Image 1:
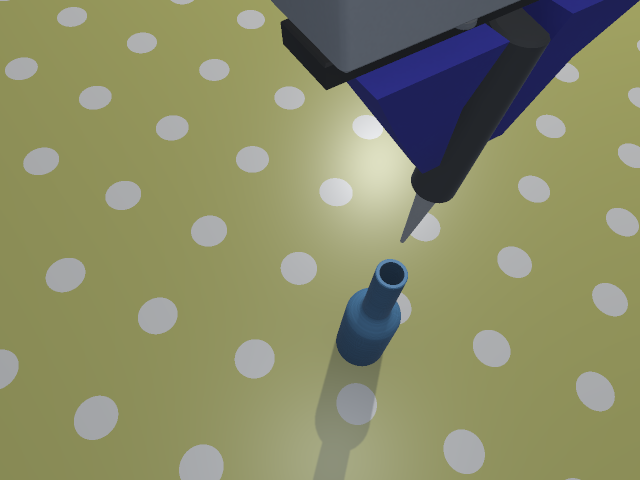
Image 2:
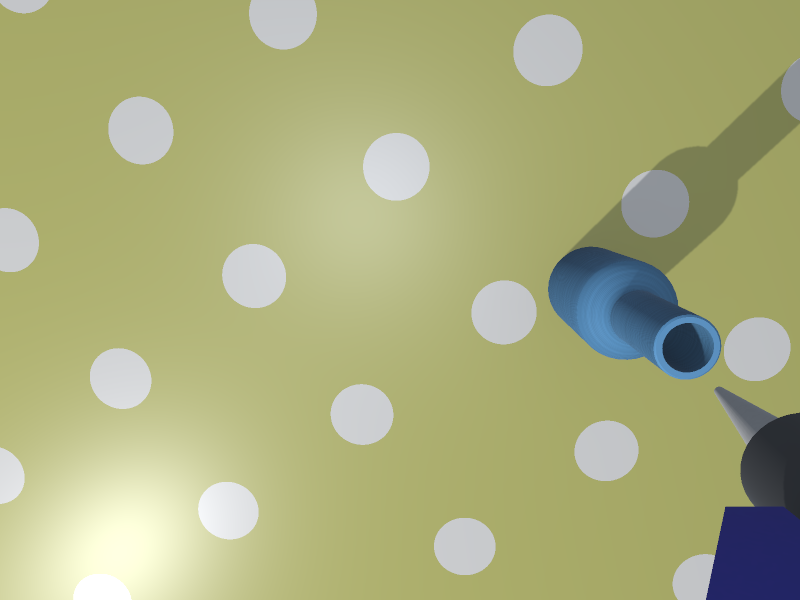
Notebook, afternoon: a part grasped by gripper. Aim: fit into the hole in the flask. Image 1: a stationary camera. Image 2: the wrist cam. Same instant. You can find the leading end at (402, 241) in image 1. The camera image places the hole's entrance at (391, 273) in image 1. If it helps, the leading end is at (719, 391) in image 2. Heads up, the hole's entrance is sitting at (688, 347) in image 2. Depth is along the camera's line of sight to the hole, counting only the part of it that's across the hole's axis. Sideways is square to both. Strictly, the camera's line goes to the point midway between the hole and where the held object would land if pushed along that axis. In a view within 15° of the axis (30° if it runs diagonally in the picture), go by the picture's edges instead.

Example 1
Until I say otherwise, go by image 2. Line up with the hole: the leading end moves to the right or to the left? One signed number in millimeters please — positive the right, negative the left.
+2
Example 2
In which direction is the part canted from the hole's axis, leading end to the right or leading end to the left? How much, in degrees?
Right, 5 degrees
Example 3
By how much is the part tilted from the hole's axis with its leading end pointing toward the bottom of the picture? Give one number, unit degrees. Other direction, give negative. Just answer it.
0
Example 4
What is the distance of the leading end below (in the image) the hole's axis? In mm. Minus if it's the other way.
+3
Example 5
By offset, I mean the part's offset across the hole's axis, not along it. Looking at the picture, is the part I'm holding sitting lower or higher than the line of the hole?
lower
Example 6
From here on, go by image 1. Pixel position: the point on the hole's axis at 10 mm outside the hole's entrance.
(397, 262)
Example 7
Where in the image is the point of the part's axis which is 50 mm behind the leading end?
(450, 153)
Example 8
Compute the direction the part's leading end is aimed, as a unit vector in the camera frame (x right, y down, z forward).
[-0.15, 0.52, 0.84]
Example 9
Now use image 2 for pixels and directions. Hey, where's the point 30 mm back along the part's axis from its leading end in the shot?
(786, 454)
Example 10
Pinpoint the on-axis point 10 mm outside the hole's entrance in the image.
(707, 359)
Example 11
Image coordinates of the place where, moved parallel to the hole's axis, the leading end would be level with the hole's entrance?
(678, 362)
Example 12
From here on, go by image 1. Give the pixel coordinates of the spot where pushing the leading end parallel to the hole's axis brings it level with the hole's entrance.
(391, 265)
